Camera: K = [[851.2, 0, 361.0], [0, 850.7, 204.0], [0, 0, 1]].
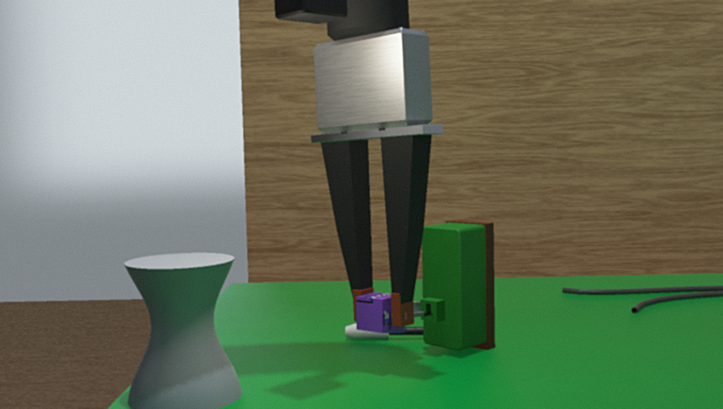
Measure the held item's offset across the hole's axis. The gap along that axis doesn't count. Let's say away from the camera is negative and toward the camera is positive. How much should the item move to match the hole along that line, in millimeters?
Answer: +2 mm
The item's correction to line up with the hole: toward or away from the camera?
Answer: Toward
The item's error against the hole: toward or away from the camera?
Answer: Away
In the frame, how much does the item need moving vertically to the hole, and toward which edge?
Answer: 3 mm, toward the bottom edge
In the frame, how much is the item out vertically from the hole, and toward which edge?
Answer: 3 mm, toward the top edge
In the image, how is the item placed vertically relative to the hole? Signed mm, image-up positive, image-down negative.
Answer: +3 mm
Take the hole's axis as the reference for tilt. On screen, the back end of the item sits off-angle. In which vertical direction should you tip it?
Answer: Down
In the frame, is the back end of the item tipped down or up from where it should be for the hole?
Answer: up
